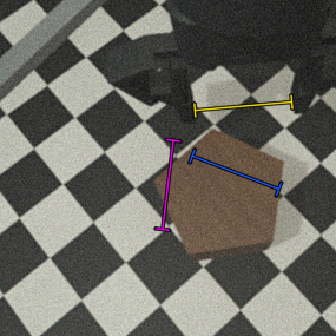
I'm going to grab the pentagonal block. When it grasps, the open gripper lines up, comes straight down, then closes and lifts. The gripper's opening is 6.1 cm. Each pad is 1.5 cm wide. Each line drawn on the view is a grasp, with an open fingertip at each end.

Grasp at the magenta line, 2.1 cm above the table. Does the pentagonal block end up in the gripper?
No.
